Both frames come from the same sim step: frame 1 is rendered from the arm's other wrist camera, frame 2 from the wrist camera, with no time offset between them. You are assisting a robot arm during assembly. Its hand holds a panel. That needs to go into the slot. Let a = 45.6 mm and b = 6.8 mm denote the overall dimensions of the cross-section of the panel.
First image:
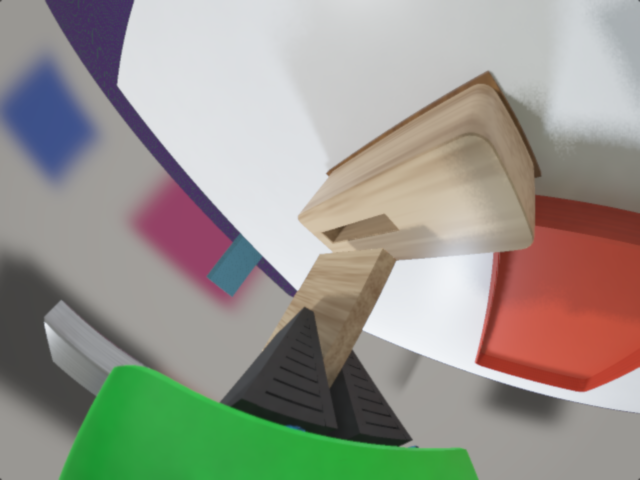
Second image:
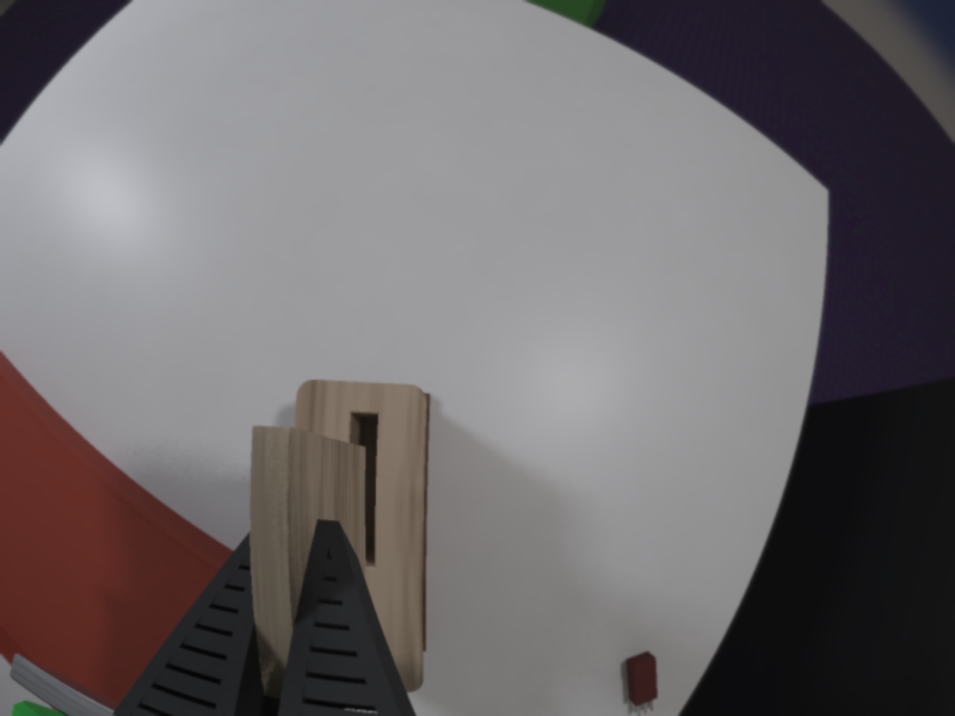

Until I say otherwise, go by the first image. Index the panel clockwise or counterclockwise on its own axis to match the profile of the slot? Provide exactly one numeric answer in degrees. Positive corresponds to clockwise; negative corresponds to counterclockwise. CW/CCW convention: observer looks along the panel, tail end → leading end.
2

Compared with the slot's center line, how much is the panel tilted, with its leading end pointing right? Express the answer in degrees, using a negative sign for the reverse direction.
-3

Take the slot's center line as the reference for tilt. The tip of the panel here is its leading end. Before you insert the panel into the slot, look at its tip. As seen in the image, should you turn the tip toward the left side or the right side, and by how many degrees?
The right side, 3 degrees

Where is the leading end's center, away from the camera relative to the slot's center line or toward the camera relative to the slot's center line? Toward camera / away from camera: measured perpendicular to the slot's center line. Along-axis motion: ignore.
Toward

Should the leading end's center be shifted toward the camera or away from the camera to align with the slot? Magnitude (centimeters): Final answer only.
Away, 0.8 cm

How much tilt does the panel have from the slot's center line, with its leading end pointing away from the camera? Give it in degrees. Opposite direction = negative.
-5

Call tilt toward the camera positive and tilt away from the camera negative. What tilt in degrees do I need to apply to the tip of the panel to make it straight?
-5°

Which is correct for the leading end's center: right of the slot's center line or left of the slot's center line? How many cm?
Right, 0.4 cm

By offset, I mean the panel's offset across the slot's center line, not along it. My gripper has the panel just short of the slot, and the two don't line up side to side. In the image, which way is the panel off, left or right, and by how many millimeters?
Right, 4 mm
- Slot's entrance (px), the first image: (353, 231)
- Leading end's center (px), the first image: (351, 256)
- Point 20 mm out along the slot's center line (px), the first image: (330, 268)
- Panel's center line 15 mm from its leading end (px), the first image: (332, 290)
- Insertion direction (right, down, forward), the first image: [0.53, -0.76, 0.38]
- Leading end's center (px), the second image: (352, 530)
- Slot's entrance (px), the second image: (361, 491)
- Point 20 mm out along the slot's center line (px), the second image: (351, 500)
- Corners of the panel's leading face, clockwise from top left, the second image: (341, 446), (365, 447), (367, 610), (343, 608)
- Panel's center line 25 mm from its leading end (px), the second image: (324, 545)
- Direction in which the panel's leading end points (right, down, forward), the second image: [-0.04, 0.25, 0.97]
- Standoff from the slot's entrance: 1.4 cm
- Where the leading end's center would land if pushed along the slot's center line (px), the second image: (360, 521)
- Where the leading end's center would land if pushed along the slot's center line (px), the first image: (367, 228)

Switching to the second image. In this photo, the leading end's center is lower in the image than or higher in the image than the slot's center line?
Lower

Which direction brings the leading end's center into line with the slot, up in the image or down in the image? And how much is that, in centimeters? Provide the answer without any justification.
Up, 0.9 cm

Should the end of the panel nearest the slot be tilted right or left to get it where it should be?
left
